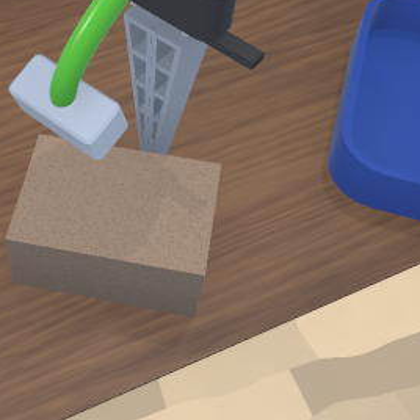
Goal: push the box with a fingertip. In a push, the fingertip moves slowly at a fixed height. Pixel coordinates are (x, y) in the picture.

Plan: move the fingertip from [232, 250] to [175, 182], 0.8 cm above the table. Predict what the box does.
It slides, and turns counterclockwise by about 30° (seen from above).
